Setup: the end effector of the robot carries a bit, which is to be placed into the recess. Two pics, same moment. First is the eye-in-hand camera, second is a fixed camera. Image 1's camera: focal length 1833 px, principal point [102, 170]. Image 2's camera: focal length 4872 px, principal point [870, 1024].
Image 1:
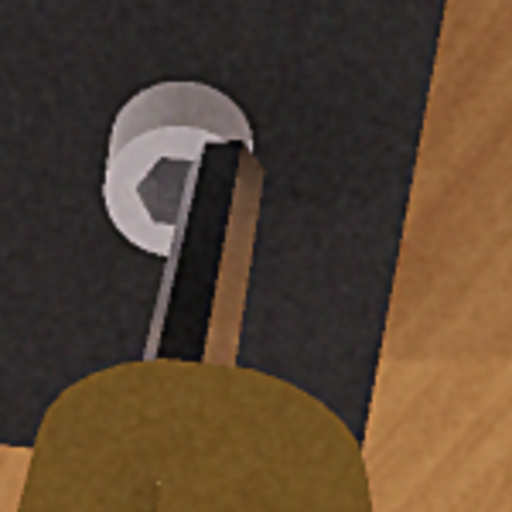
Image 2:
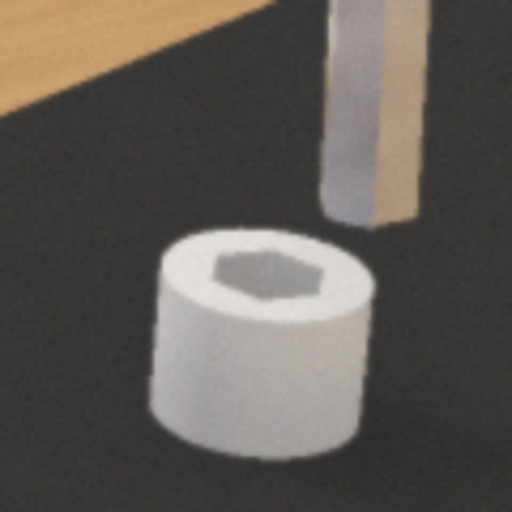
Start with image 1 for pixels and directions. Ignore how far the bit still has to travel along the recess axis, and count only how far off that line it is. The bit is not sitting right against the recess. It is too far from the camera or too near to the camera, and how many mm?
Too near to the camera, by 3.0 mm.
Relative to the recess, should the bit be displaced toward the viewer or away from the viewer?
Away from the viewer
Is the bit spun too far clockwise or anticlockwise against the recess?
anticlockwise
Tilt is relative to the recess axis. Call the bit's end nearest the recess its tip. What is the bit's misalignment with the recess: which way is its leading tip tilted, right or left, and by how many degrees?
Right, 5 degrees
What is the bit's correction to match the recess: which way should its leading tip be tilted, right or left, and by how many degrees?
Left, 5 degrees
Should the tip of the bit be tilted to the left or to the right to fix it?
The tip should be tilted to the left.
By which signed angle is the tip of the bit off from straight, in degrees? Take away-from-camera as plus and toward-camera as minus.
+3°
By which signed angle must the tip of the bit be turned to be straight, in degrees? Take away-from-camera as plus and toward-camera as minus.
-3°
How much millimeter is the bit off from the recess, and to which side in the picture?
2.7 mm to the right
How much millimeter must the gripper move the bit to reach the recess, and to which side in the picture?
2.7 mm to the left
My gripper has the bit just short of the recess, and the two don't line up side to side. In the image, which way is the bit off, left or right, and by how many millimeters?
Right, 2.7 mm
